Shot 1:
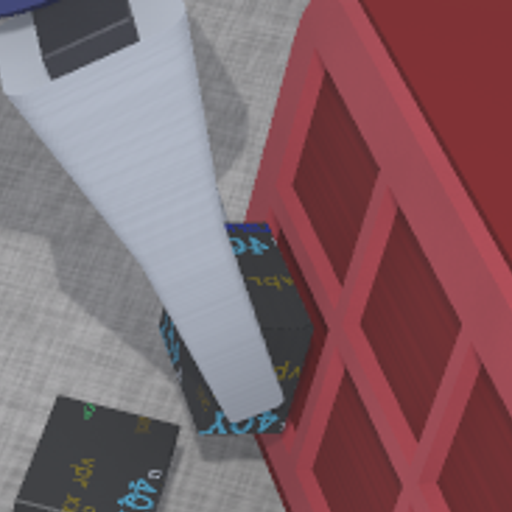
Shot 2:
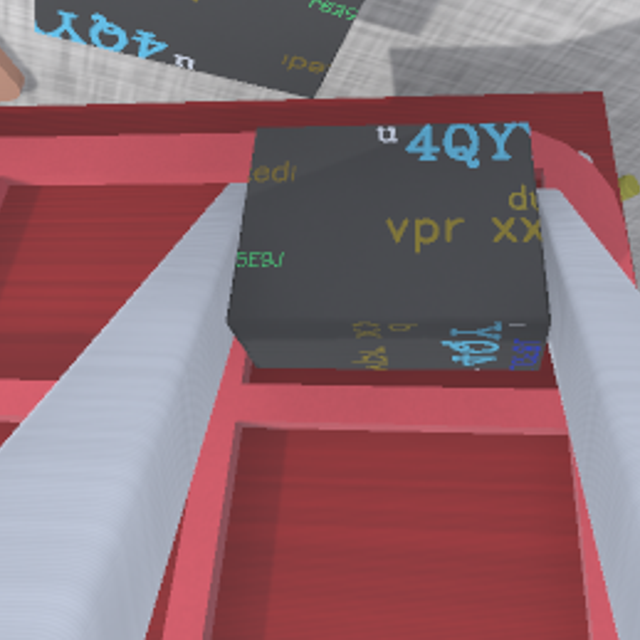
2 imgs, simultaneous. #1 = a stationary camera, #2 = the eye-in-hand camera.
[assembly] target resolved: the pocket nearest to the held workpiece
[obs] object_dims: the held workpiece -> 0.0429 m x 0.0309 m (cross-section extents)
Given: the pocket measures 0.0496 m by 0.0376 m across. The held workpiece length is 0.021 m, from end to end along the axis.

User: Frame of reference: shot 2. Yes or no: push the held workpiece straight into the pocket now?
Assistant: Yes. It's lined up and straight, so push it straight in.
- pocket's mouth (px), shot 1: [279, 329]
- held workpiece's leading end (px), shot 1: [275, 326]
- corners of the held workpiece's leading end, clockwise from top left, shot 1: [268, 224], [314, 328], [283, 430], [240, 325]
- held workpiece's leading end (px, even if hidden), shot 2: [397, 272]
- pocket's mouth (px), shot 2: [403, 267]
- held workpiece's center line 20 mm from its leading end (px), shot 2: [388, 216]
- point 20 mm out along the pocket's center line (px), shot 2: [392, 212]
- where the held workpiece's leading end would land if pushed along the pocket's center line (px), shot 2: [398, 276]
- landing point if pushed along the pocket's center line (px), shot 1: [282, 326]
